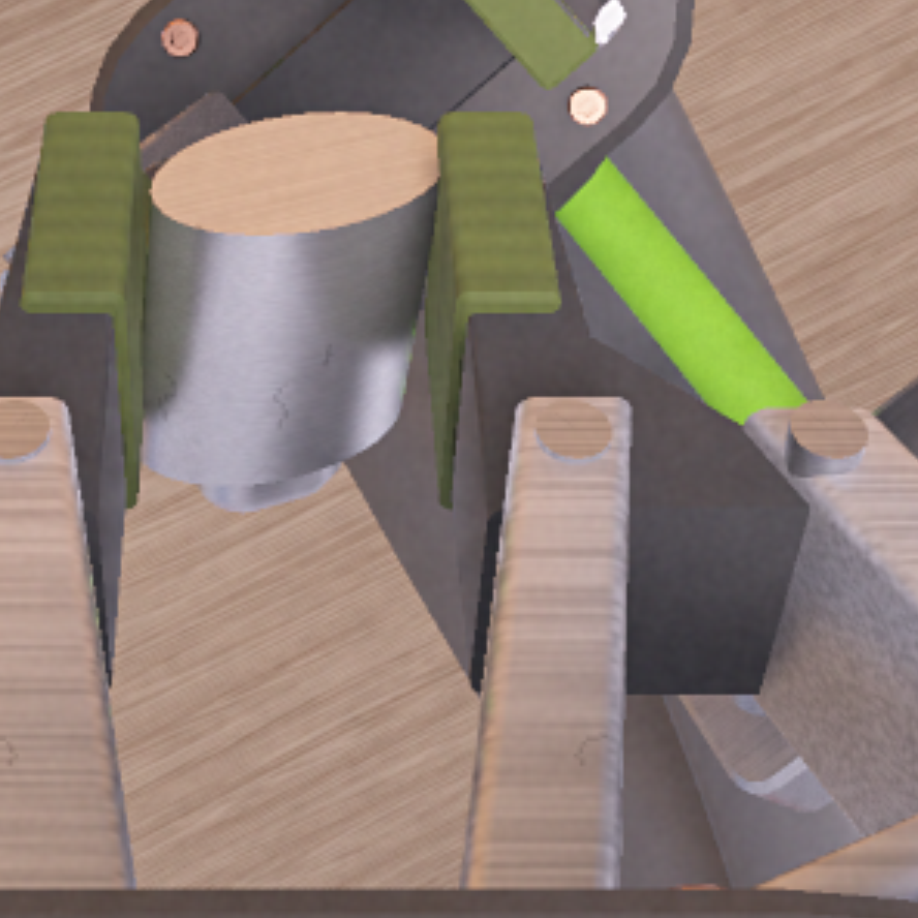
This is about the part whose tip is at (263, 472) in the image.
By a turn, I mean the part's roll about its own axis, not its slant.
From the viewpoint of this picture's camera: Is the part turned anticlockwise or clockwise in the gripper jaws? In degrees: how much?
Anticlockwise, 24°
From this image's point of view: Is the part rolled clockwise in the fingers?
No
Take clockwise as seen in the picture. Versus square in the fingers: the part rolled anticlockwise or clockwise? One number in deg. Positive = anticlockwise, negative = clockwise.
24
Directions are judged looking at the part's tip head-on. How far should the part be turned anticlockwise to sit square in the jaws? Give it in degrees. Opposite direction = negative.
24
